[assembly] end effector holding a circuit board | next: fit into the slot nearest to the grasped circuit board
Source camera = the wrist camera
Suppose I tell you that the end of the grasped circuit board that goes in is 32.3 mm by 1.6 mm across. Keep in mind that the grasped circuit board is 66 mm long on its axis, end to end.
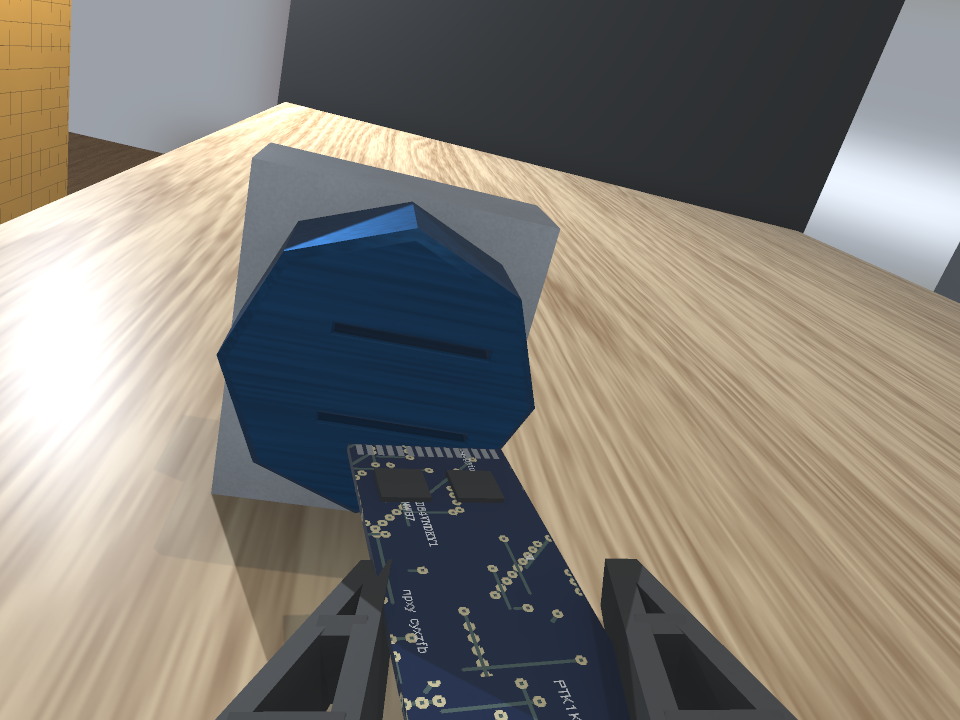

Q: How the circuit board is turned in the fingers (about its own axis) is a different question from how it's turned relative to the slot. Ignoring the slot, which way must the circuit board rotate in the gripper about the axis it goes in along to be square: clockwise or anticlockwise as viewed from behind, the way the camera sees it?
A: anticlockwise
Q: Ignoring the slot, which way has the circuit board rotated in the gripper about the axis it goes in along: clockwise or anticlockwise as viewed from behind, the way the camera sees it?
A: clockwise
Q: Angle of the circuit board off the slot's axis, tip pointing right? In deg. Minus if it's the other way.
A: -9
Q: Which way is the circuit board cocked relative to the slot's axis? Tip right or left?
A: left
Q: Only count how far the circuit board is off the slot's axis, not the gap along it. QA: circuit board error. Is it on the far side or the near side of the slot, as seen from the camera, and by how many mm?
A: Near side, 1.0 mm
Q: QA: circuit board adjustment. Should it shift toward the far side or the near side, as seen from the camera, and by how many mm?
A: Far side, 1.0 mm
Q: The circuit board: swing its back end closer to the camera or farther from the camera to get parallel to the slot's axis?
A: closer
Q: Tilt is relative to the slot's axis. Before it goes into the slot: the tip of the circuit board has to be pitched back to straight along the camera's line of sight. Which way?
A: Away from the lens
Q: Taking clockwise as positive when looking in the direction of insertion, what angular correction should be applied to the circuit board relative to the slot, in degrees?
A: 2°
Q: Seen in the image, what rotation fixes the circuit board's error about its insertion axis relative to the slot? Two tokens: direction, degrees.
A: clockwise 2
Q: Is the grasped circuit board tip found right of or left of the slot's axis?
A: right
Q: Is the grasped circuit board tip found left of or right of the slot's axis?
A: right
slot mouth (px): [393, 428]
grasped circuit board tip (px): [426, 449]
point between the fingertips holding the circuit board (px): [498, 583]
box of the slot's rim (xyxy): [317, 413, 467, 443]
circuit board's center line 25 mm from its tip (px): [457, 527]
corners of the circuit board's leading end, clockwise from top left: [348, 443], [501, 448], [499, 455], [346, 450]
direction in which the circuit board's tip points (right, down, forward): [-0.28, -0.43, 0.86]
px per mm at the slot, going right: 4.6
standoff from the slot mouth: 11.2 mm
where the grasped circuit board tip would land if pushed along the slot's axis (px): [423, 422]
